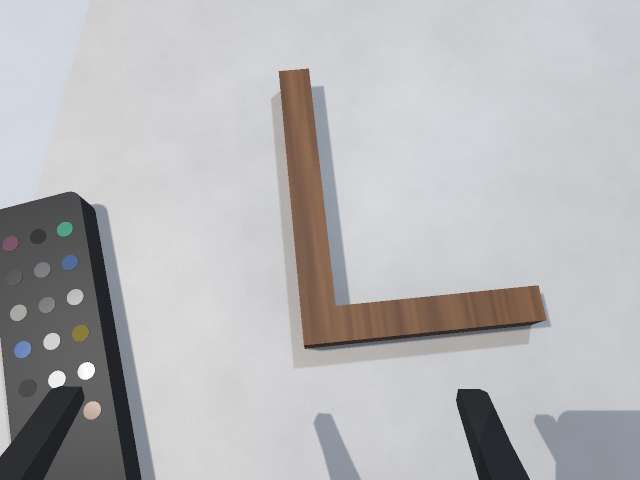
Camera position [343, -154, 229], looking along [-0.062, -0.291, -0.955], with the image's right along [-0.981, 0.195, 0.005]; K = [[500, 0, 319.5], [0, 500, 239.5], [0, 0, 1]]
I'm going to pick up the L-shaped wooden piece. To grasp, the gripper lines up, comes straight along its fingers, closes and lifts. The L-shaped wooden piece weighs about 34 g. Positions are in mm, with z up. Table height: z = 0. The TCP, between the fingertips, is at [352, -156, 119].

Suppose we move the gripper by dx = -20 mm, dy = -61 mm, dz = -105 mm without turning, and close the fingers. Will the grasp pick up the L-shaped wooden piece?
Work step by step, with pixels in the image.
Open fingertips: [223, 245] and [399, 247]
Their height above the table: 14 mm
Way in: clear.
The fingers overlap it by 6 mm from their tips.
Width at the pads: 15 mm
Once gripped, the pads press on it about 5° from head-on.
Weight: about 34 g
Center of mass: [356, 244]
The pads can hold that.
Answer: Yes

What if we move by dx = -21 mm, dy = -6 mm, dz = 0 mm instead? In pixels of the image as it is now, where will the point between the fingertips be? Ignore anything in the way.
[362, 345]

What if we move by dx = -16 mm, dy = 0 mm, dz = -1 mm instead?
[343, 376]

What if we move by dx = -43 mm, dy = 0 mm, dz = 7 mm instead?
[475, 349]

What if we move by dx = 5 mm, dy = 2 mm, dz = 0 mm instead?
[249, 408]

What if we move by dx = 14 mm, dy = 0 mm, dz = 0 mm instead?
[204, 406]

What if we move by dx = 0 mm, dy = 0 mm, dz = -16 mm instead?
[276, 393]

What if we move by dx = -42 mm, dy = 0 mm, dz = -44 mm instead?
[420, 365]
